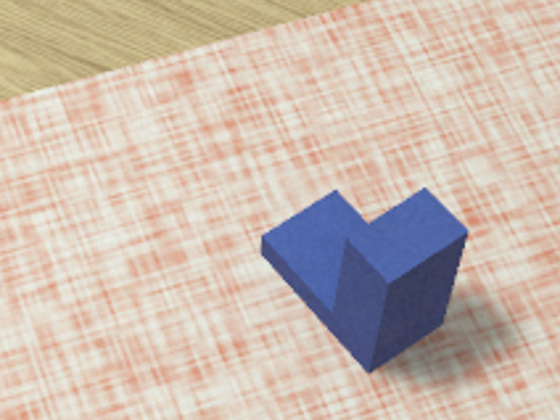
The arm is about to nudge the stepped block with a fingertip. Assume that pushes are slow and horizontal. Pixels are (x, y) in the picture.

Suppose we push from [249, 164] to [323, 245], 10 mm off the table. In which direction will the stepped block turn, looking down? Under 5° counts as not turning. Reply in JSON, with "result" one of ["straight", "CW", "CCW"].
{"result": "straight"}
